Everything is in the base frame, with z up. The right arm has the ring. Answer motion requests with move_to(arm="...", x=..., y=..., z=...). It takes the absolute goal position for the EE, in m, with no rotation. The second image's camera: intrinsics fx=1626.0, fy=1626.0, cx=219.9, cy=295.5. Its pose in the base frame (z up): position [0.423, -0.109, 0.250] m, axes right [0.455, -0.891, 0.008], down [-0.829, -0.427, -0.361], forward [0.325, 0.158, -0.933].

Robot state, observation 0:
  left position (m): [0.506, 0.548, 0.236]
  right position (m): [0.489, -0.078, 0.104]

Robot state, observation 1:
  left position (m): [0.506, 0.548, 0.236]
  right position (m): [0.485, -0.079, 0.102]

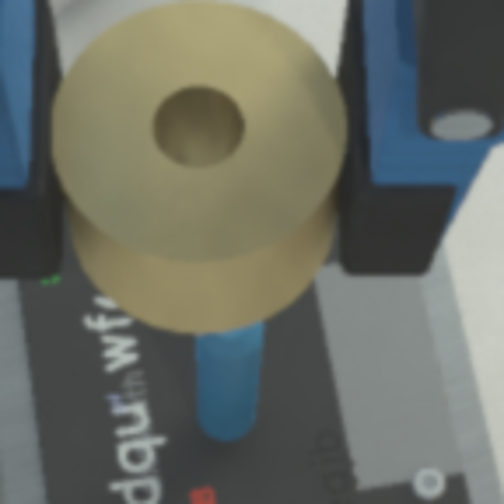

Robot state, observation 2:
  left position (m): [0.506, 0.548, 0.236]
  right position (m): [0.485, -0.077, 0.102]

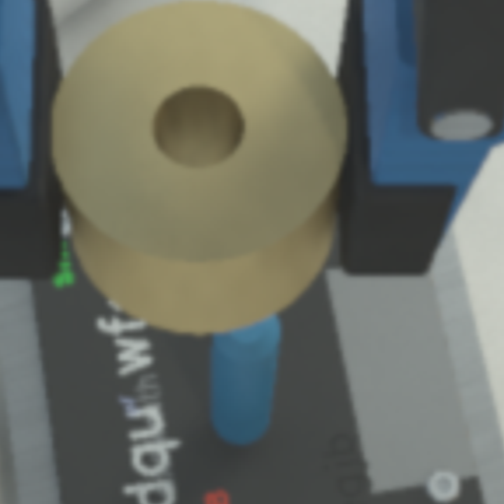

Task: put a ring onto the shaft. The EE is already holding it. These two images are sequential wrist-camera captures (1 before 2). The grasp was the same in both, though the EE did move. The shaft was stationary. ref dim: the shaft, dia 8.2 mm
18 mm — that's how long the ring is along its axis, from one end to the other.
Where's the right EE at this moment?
[0.485, -0.077, 0.102]

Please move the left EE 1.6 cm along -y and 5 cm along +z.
move_to(arm="left", x=0.506, y=0.532, z=0.286)
